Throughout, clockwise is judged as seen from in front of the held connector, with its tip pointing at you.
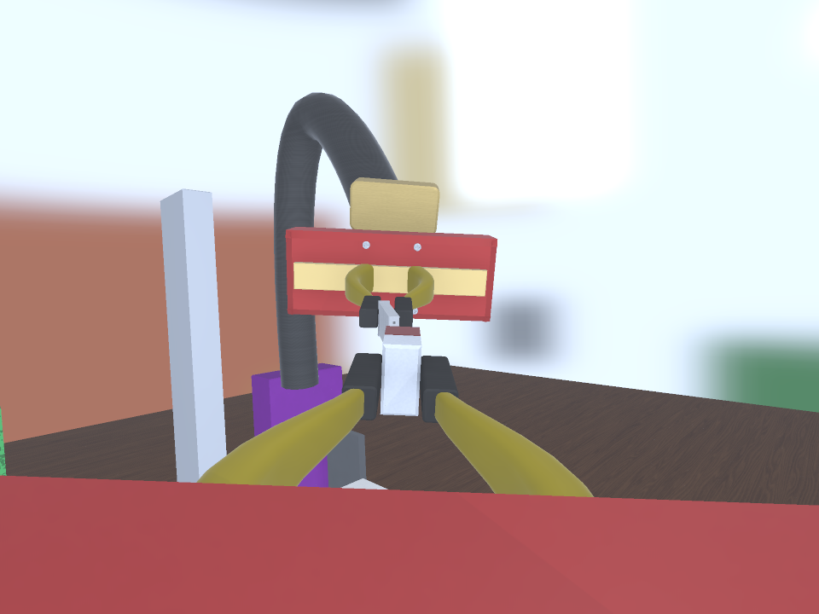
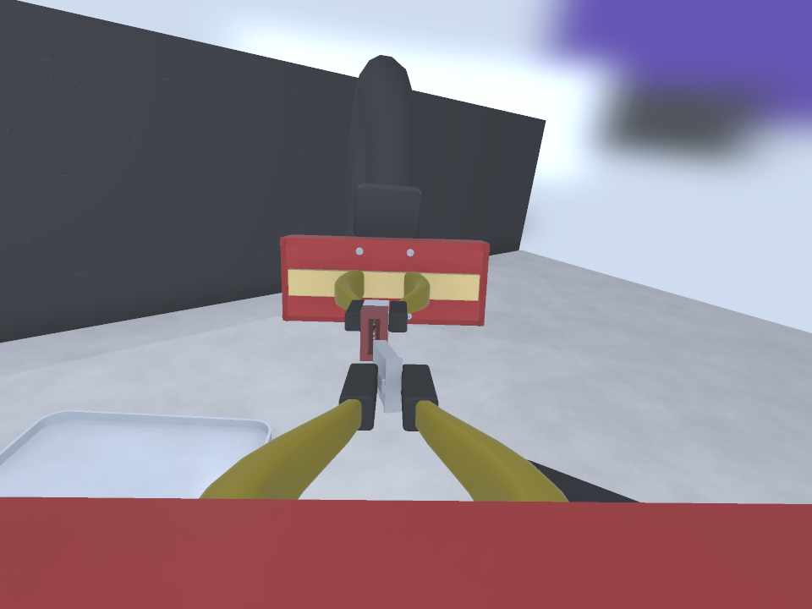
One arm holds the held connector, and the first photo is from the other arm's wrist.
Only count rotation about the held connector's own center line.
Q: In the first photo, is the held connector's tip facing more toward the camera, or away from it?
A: Toward
